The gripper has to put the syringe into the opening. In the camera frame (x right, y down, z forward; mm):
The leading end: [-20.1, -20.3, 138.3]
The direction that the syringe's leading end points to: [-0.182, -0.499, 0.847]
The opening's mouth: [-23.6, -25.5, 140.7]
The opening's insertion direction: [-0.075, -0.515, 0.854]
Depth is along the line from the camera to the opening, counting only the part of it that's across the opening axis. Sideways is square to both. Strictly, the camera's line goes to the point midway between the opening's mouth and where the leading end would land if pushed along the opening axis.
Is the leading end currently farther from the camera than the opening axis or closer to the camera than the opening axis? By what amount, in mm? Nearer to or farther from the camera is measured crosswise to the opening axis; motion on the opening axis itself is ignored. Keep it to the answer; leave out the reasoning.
Farther, 2.5 mm

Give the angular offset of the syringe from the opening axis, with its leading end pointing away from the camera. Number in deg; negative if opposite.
2

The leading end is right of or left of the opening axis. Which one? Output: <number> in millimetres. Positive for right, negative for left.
3.7
